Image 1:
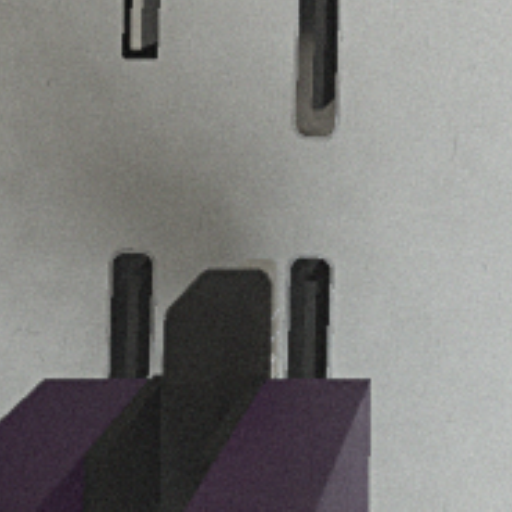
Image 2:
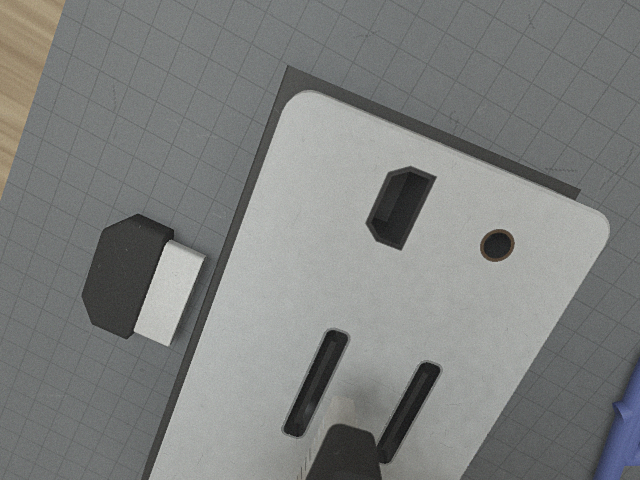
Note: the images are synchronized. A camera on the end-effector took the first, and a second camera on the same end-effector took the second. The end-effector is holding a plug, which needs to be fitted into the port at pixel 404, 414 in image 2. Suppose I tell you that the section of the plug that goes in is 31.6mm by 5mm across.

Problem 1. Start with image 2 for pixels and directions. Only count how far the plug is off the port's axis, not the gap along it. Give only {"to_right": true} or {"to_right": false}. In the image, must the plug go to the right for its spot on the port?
{"to_right": true}
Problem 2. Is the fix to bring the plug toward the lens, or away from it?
Away from the lens, 6.8 mm.
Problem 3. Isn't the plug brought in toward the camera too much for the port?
Yes
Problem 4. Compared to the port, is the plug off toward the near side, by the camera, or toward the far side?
Toward the near side, 6.8 mm.
